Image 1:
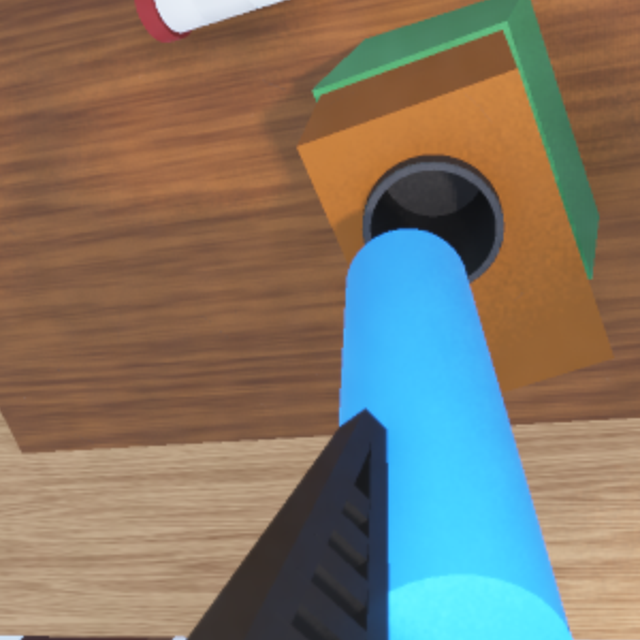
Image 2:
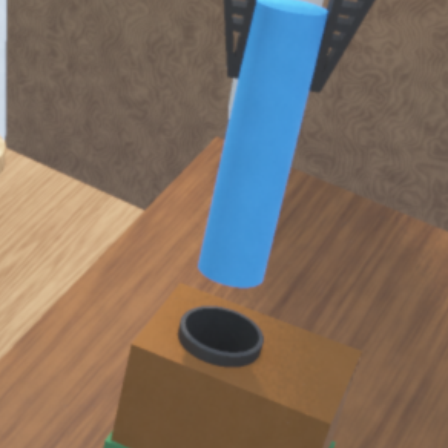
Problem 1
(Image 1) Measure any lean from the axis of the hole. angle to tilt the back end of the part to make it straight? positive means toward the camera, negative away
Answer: -4°
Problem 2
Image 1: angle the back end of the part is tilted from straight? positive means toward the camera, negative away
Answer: +4°
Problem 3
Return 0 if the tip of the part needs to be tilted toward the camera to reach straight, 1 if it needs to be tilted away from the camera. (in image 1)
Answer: 0
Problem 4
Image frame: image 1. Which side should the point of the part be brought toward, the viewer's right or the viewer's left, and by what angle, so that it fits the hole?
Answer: The viewer's right, 4°
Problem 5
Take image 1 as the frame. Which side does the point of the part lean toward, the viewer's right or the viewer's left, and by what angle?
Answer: The viewer's left, 4°
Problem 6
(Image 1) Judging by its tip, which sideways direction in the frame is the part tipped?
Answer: Left
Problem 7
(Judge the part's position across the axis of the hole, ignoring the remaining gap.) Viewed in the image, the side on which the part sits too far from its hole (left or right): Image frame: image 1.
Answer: Left
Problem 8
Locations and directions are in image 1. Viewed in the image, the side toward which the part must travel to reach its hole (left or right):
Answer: Right
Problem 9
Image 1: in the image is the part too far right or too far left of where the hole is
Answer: too far left
